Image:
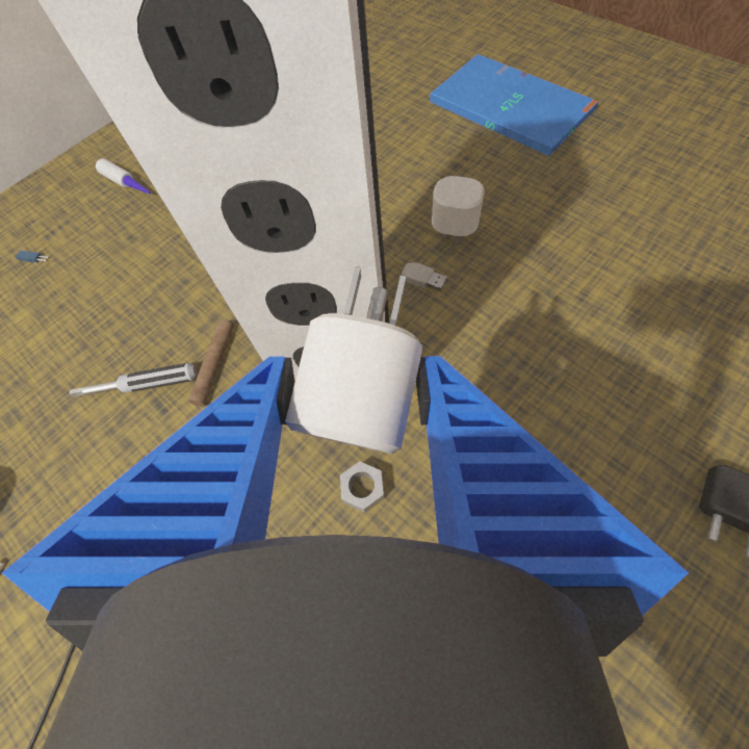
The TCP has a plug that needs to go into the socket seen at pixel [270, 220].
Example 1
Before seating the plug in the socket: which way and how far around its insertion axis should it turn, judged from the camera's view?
counterclockwise 4.8°
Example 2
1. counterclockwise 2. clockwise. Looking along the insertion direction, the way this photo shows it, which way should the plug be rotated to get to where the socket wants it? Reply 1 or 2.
1
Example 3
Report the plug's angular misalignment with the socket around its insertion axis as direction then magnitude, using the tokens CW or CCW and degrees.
CW 4.8
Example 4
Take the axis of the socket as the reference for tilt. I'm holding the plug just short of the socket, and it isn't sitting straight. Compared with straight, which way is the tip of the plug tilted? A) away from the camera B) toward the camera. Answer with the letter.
B
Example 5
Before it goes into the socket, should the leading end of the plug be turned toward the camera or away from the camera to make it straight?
away
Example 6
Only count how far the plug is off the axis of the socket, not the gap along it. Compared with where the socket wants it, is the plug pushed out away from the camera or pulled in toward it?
Pulled in
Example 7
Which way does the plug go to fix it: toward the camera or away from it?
Away from the camera, 12.9 mm.
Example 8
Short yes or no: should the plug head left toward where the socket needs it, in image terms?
Yes
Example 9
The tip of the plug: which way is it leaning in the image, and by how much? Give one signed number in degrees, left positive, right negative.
-11.7°
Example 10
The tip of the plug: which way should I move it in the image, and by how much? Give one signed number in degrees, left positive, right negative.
11.7°
